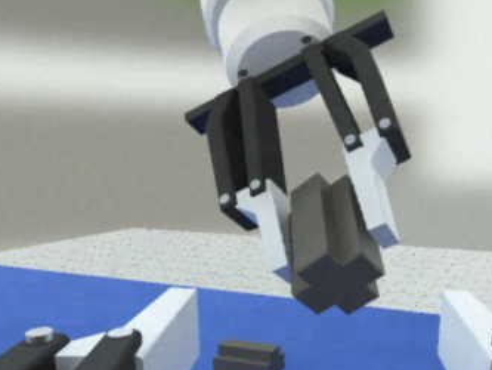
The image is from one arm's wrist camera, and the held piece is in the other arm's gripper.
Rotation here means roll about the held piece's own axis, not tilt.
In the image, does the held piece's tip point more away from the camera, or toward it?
toward

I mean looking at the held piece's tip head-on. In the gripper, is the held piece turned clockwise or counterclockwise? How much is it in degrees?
counterclockwise, 11.9 degrees

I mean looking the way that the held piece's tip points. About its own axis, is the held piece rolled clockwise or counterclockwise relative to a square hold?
clockwise

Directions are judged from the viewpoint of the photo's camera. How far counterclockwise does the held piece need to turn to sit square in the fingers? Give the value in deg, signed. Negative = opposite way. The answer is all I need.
-11.9
